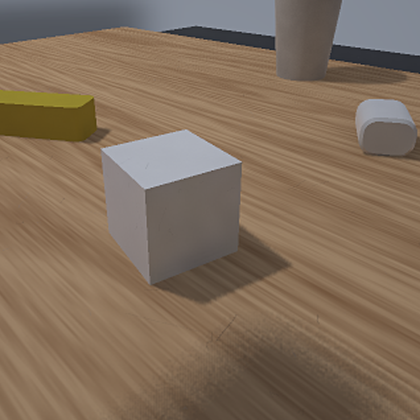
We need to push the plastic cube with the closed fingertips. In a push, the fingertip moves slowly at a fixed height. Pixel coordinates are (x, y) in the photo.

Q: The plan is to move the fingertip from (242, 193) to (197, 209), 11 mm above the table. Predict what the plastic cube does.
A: It slides along with almost no turn.
